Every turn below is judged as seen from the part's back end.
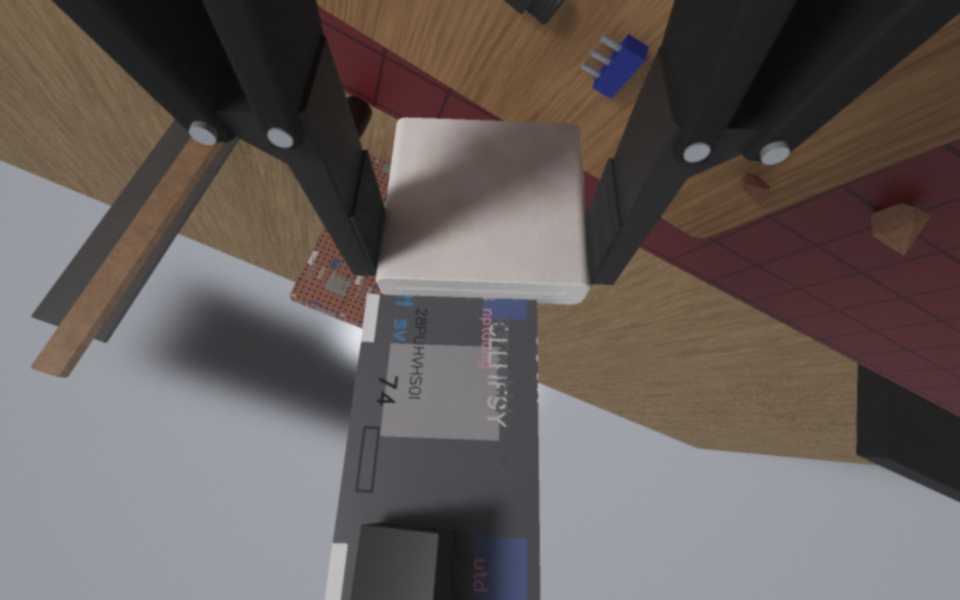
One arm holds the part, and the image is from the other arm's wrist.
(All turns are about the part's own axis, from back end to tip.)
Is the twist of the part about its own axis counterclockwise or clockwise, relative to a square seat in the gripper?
clockwise
